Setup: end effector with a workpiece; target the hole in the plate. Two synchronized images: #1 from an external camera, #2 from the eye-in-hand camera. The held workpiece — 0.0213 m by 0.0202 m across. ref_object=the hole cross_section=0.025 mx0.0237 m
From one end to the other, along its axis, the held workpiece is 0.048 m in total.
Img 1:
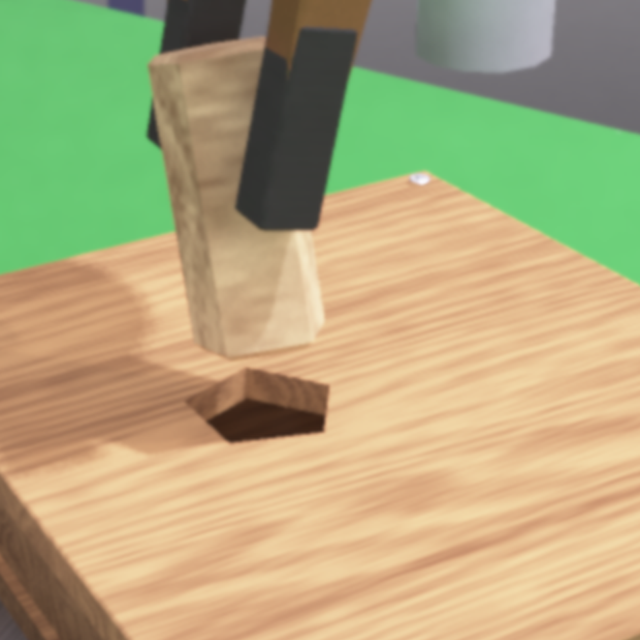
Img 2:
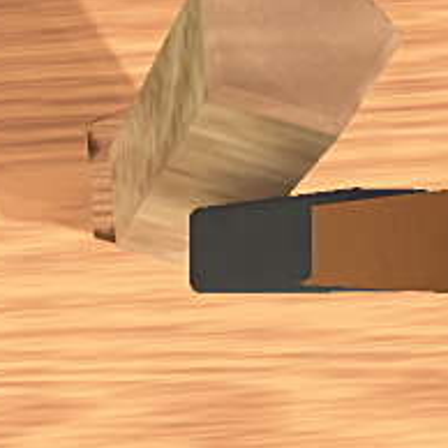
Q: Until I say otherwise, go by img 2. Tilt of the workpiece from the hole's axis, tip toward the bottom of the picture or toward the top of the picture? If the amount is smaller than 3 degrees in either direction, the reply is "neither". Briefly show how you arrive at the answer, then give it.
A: Tip at (181, 200)
30 mm back along its center line: (247, 104)
If it were straight, that would be at (255, 181)
The difference has a component of 78.8 px toward the top of the picture
At about 9.24 px/mm, that's 78.8 / 9.24 = 8.5 mm
Its rear end leans asin(8.5 / 30) = 16° that way, so its tip points toward the bottom of the picture
=> Down
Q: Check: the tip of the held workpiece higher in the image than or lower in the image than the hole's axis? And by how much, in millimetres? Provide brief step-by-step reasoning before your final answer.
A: Tip at (181, 200), hole at (167, 176)
Gap along the axis ≈ 13.9 mm
Pushed straight in, it lands at (154, 207)
Its miss has a component of 31.3 px toward the bottom of the picture
Scale that way ≈ 7.37 px/mm
Offset = 31.3 / 7.37 = 4.2 mm
=> Lower, 4.2 mm
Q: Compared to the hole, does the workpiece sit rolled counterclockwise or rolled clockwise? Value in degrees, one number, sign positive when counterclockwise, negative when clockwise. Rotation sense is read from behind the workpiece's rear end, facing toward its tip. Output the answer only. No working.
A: -4
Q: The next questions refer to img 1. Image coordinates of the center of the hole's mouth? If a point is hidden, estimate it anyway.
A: (262, 404)
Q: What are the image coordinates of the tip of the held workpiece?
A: (263, 344)
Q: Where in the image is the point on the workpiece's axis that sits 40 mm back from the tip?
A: (223, 94)
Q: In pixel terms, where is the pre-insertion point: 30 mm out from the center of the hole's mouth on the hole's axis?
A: (260, 239)
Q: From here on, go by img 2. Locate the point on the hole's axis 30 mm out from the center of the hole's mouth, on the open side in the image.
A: (233, 154)
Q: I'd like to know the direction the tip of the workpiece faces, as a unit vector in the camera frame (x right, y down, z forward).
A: [-0.03, 0.28, 0.96]
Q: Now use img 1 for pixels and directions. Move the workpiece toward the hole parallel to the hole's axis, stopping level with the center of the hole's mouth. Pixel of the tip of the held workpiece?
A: (264, 419)
